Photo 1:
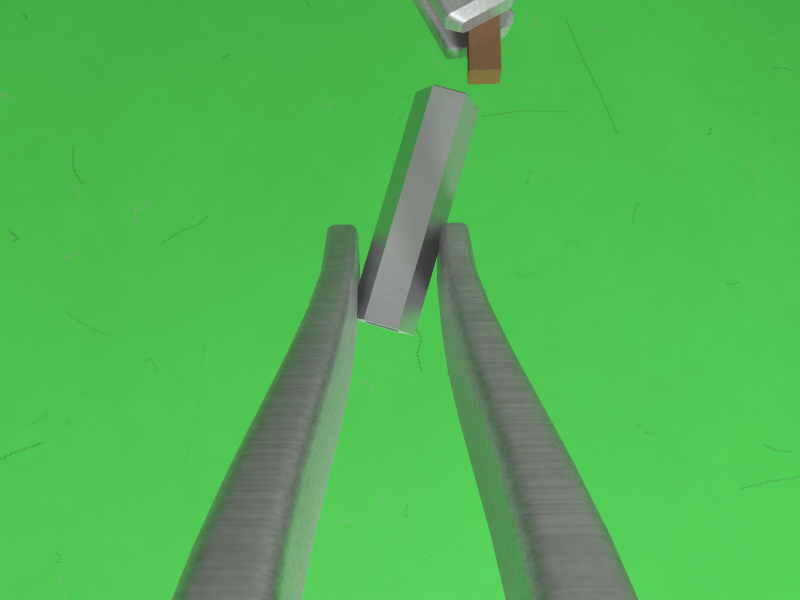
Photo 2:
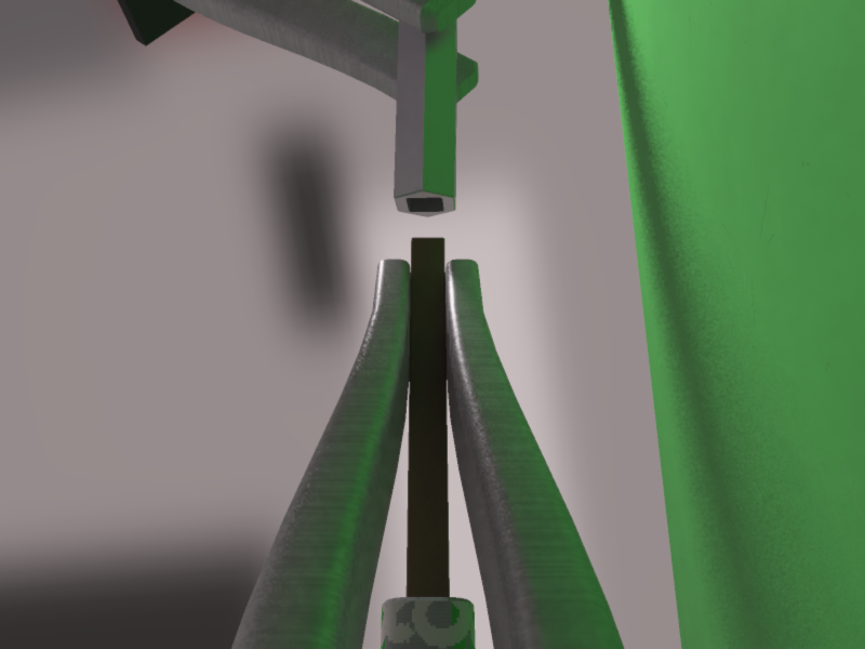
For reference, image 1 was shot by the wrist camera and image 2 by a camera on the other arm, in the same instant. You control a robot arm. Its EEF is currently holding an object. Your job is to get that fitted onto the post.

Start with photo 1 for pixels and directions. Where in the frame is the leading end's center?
[448, 99]

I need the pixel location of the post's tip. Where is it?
[484, 77]

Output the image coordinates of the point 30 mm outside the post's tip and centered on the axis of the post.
[487, 225]

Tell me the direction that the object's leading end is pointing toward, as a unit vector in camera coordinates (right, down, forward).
[0.28, -0.96, 0.10]

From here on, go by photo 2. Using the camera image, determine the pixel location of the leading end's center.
[425, 204]

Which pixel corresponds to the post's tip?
[427, 247]

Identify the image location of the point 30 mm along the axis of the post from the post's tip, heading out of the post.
[427, 133]

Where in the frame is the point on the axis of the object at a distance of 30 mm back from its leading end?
[427, 62]

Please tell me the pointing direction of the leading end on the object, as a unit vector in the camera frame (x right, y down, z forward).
[-0.02, 0.97, -0.25]

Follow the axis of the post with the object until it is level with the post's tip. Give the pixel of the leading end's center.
[425, 224]

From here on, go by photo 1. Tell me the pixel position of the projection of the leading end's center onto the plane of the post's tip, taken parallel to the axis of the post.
[447, 77]

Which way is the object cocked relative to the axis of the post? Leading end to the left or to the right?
Right

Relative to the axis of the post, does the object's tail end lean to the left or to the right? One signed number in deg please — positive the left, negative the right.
+17

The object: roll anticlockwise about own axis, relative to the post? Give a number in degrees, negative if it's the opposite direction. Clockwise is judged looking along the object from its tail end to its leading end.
-4

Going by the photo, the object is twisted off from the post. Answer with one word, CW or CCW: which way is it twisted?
CW

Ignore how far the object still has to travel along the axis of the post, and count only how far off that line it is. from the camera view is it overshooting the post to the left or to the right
to the left

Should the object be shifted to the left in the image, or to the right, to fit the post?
It should be shifted to the right.
